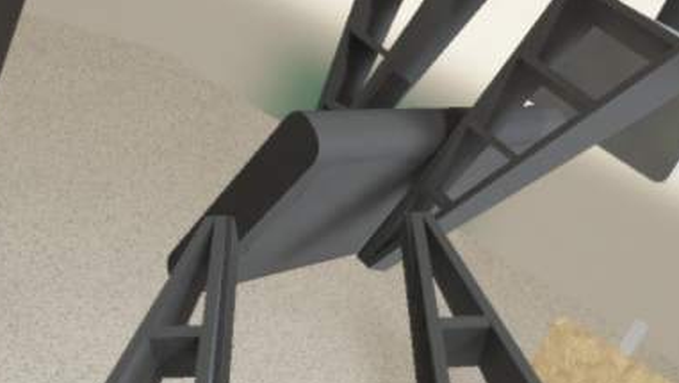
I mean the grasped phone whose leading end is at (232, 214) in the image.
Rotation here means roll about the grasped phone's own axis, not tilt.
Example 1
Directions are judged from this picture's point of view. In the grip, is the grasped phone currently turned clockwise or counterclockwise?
Clockwise
